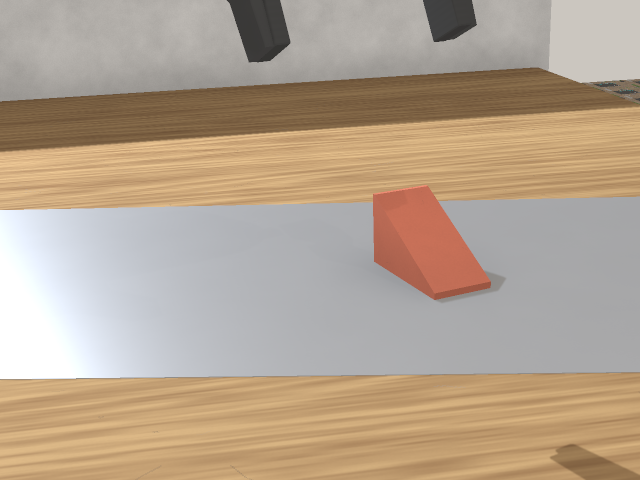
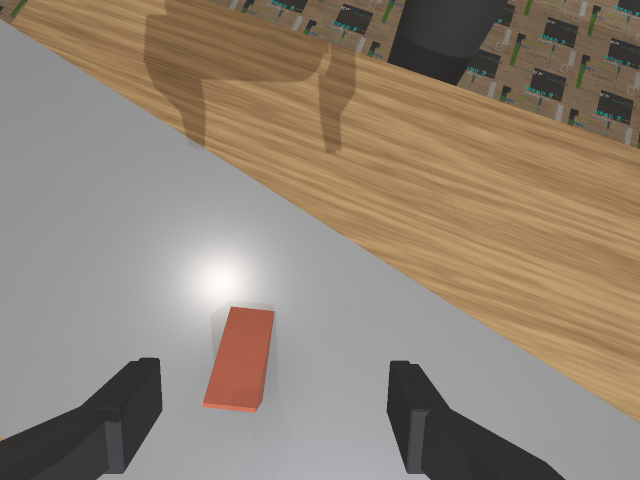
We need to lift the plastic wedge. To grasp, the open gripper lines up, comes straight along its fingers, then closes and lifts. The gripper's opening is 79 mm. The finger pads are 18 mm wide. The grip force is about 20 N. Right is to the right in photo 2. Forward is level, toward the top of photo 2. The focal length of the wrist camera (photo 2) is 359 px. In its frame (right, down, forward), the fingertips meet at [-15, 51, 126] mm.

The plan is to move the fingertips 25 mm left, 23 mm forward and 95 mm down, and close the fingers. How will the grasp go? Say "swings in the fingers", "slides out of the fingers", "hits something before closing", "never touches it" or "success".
success

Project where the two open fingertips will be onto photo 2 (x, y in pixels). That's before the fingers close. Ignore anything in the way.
[184, 324] and [312, 326]

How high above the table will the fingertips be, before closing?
9 mm

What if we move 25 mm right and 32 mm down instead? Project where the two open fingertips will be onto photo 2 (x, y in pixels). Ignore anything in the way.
[247, 374] and [427, 376]

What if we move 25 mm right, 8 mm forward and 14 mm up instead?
[228, 364] and [474, 366]

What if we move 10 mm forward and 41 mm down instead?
[198, 350] and [367, 352]

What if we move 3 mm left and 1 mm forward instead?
[153, 382] and [380, 384]
